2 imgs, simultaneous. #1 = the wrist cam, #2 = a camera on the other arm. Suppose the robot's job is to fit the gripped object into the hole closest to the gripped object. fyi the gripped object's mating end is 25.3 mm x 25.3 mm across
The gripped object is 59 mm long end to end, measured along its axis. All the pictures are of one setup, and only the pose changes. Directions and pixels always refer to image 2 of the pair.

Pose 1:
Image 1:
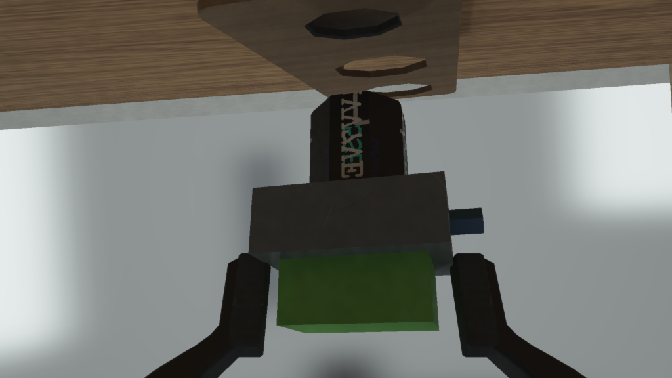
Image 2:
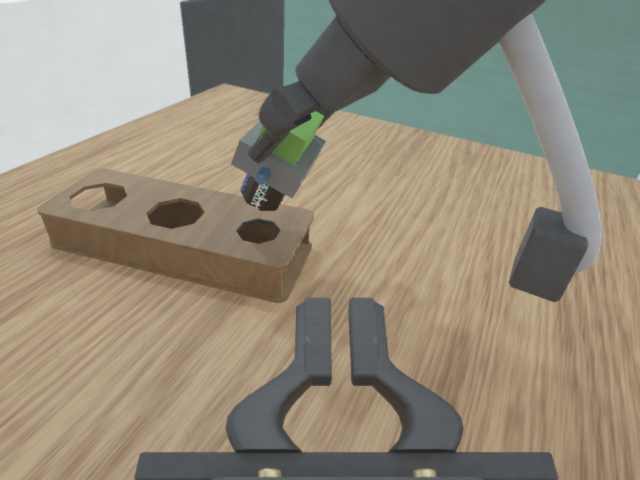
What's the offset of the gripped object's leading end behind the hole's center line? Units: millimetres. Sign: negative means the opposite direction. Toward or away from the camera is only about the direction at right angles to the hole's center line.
-0.9
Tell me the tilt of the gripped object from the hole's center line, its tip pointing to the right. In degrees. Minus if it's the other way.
-19.5
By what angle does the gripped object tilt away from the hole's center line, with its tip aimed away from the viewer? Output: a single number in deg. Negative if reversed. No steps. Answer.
+9.7
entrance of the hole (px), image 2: x=258, y=230
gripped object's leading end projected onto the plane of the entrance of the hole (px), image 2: x=261, y=231

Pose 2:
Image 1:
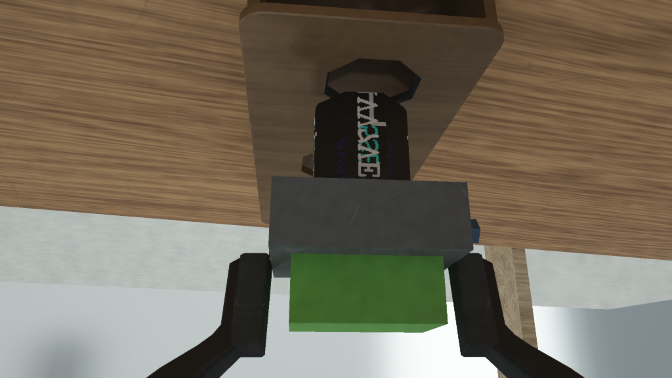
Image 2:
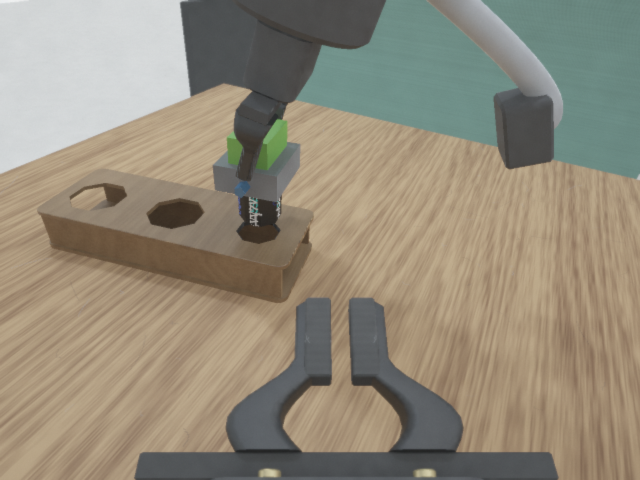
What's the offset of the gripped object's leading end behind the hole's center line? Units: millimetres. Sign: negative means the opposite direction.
+3.6
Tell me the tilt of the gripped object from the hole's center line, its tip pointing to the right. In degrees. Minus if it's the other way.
0.0
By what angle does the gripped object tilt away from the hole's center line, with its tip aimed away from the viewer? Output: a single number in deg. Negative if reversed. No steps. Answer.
0.0
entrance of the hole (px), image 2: x=258, y=230
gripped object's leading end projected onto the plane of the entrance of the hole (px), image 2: x=260, y=227

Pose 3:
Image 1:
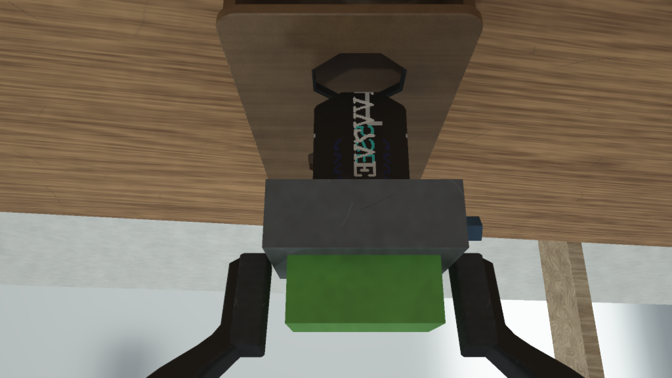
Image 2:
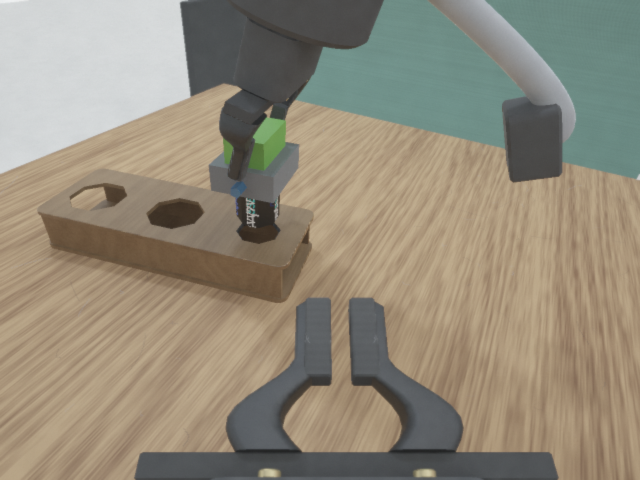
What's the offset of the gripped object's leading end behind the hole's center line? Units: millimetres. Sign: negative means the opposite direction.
0.0
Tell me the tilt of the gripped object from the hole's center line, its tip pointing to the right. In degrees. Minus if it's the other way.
0.0
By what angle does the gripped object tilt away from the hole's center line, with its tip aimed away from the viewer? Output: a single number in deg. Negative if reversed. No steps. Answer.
0.0
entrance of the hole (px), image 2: x=258, y=230
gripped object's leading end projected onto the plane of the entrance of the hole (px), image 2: x=258, y=230
